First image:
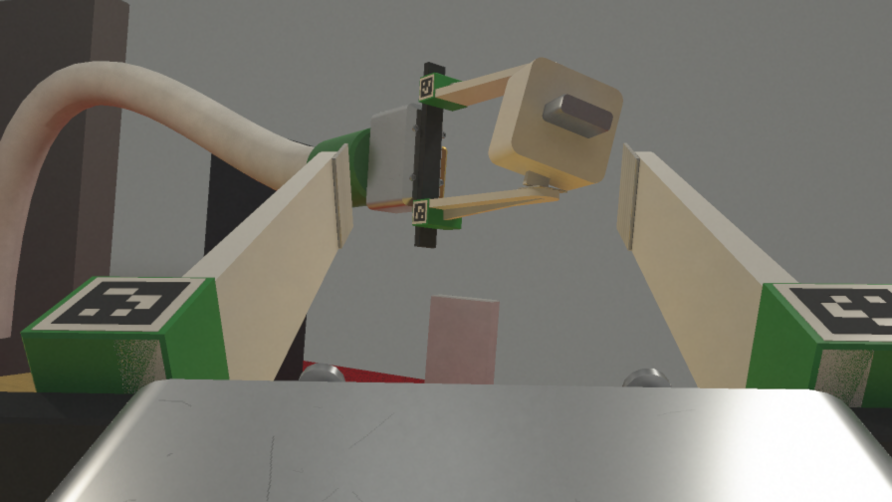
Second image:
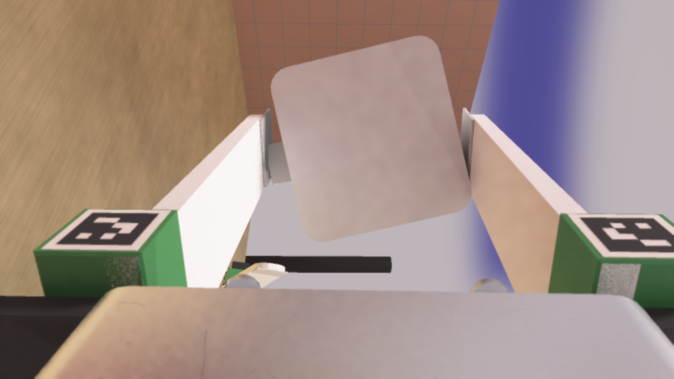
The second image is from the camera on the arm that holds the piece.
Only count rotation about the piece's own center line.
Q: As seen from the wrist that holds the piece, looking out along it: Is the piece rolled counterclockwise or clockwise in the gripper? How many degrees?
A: Counterclockwise, 13 degrees
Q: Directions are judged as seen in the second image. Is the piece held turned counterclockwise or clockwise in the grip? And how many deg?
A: Counterclockwise, 13 degrees
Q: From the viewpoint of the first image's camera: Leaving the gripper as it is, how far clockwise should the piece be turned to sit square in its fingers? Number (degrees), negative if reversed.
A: -13
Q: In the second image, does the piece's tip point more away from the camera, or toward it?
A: Away
